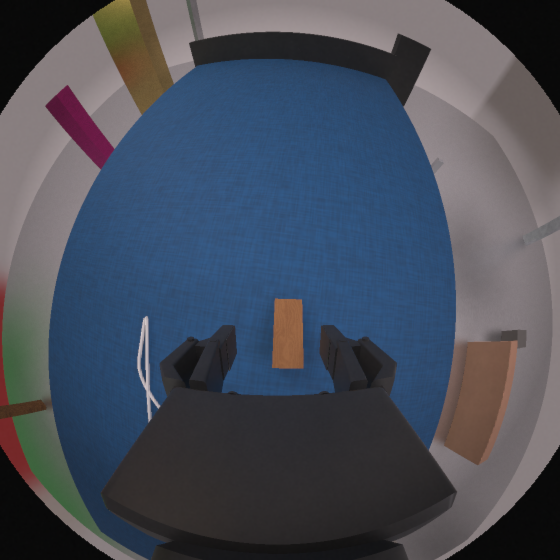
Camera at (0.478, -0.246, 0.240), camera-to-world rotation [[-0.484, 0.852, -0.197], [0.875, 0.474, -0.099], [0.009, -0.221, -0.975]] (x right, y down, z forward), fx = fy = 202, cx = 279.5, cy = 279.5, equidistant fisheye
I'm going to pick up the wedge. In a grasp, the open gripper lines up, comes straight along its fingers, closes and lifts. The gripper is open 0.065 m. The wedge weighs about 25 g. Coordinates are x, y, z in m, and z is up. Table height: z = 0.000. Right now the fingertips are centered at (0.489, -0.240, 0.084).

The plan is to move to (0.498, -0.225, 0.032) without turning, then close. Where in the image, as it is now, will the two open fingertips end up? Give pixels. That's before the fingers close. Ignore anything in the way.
(254, 351) and (318, 350)

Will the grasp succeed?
No.

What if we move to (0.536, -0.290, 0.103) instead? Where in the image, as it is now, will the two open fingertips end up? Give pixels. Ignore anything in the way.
(149, 355) and (227, 365)

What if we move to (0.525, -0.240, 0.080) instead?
(216, 376) and (296, 378)

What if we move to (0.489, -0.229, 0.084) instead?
(248, 346) and (332, 345)

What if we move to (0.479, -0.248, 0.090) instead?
(230, 323) and (318, 324)
